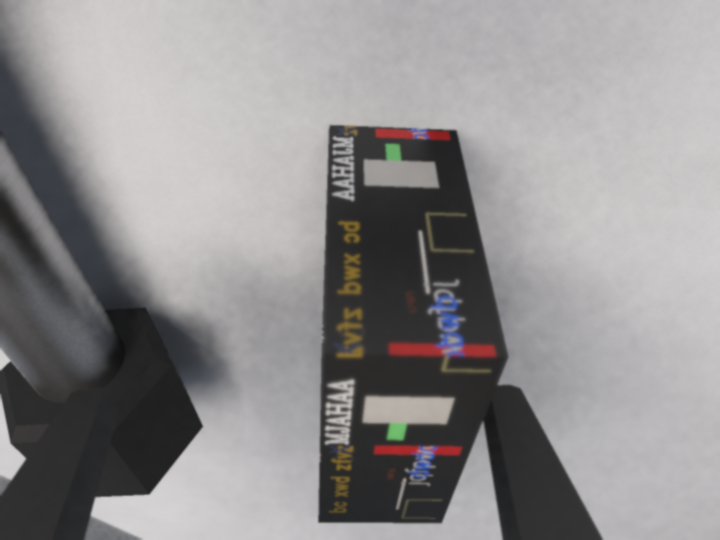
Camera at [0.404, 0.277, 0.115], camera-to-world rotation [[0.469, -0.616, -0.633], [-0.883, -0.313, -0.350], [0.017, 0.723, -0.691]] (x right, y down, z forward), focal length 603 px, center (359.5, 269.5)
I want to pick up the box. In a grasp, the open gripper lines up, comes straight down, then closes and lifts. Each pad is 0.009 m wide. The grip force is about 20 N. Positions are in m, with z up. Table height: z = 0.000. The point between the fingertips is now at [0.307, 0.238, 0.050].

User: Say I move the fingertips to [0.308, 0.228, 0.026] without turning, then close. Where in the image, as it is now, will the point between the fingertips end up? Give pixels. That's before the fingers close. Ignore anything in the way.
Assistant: [346, 317]

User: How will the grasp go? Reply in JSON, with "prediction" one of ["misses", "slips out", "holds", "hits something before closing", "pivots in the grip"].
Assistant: {"prediction": "holds"}

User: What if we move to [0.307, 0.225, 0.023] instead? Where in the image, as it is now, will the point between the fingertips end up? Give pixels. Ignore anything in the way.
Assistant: [357, 312]

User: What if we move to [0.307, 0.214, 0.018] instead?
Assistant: [393, 311]
